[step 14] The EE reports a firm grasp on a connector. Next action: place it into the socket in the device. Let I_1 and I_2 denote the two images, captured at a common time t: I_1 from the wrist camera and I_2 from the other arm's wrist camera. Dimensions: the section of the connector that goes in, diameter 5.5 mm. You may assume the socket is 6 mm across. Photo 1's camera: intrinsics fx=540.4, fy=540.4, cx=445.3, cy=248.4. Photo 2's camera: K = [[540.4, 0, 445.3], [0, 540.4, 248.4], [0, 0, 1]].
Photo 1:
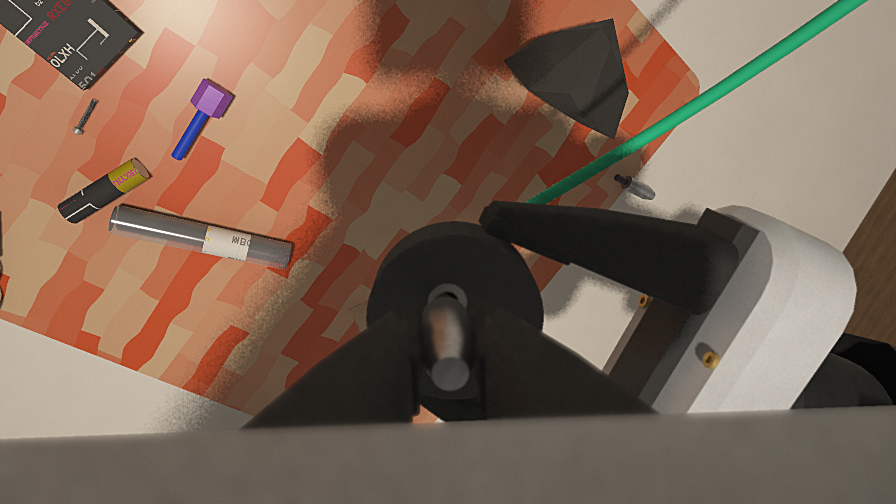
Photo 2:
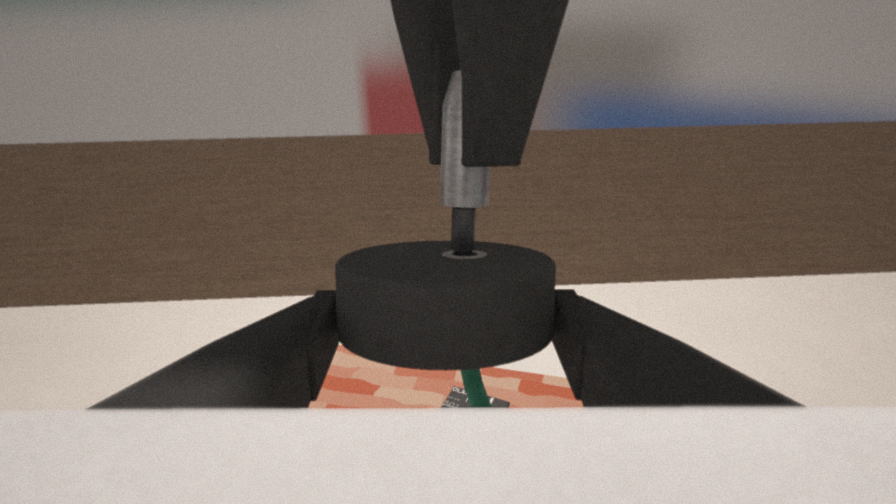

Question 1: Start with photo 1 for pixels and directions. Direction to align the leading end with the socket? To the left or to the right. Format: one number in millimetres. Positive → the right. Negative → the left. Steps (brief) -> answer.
Leading end at (443, 302), socket at (447, 301)
Gap along the axis ≈ 0.2 mm
Pushed straight in, it lands at (443, 302)
Its miss has a component of 4.4 px to the left
Scale that way ≈ 3.79 px/mm
Offset = 4.4 / 3.79 = 1.2 mm
So: 1.2

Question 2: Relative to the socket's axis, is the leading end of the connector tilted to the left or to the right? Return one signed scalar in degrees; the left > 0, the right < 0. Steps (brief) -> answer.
Leading end at (443, 302)
30 mm back along its center line: (448, 352)
If it were straight, that would be at (444, 356)
The difference has a component of 3.9 px to the right
At about 4.77 px/mm, that's 3.9 / 4.77 = 0.8 mm
Its back end leans asin(0.8 / 30) = 2° that way, so its leading end points to the left
So: 2

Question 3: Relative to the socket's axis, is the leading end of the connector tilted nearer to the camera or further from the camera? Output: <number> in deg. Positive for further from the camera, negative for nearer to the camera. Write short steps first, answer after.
If it were straight, the connector would be seen about 22° from end-on
It's seen about 20° from end-on
Its back end leans 22 - 20 = 2° nearer to the camera, so its leading end points further from the camera
So: 2

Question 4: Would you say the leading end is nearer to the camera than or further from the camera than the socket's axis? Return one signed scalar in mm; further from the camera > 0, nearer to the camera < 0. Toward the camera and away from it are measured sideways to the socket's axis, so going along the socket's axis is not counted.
0.0
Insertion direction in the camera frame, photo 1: [-0.01, -0.28, 0.96]
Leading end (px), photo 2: (462, 252)
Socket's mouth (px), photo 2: (464, 254)
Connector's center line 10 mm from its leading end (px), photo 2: (464, 208)
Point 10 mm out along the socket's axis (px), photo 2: (464, 210)
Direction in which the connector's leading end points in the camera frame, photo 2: [-0.03, 0.98, 0.20]
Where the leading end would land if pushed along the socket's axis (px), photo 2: (462, 253)

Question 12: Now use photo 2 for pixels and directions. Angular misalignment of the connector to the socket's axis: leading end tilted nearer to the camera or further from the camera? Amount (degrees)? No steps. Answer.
1° further

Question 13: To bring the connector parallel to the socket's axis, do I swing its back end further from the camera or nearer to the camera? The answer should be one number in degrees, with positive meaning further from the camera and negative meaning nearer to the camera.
1
